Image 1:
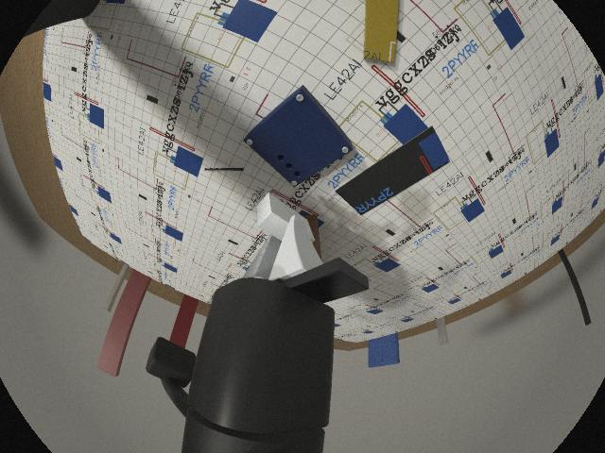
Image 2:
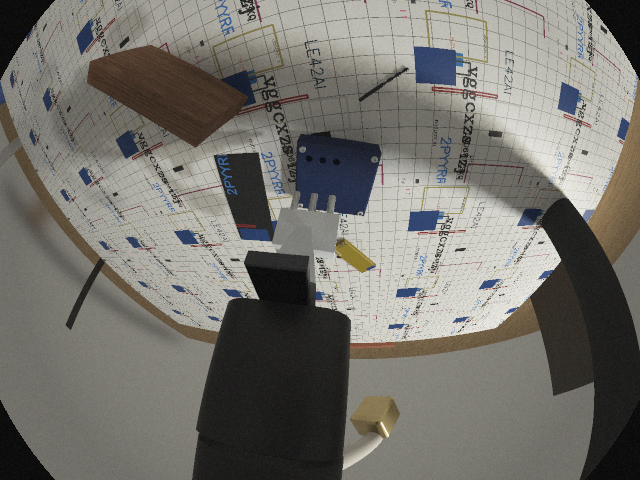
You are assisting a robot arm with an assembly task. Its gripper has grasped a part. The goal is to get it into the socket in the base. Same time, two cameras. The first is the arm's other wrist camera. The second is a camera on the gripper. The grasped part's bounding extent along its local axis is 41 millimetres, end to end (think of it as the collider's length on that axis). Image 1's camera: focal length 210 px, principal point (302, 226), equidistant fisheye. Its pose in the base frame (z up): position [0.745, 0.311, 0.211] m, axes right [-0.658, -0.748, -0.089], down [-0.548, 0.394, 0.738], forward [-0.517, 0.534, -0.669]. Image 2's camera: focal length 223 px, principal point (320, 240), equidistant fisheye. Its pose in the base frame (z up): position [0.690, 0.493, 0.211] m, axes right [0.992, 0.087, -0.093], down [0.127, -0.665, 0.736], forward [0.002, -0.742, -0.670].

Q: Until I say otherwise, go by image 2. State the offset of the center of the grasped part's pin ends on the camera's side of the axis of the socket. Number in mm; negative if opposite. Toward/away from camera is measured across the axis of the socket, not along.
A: 0

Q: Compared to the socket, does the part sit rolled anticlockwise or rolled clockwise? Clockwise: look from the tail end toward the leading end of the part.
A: anticlockwise

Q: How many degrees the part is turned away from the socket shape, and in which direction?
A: 4° counterclockwise

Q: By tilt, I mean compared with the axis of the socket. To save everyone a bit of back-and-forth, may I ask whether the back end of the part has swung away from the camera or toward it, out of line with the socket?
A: Away

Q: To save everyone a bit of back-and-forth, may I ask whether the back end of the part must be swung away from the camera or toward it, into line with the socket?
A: Toward
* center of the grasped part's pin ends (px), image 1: (280, 201)
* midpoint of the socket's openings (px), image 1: (289, 166)
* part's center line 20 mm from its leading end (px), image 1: (283, 215)
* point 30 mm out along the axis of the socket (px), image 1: (284, 184)
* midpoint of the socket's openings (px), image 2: (322, 160)
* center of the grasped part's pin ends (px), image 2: (314, 194)
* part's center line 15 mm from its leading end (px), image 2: (310, 213)
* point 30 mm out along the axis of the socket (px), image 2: (318, 178)
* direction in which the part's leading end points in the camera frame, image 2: [0.15, -0.91, 0.38]
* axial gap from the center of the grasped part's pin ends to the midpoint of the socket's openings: 52 mm
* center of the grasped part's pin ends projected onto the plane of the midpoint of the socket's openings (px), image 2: (321, 160)
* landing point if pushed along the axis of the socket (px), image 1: (289, 167)

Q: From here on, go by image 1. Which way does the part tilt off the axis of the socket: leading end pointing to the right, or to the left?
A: left

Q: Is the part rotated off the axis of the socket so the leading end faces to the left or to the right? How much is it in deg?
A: 13 degrees left
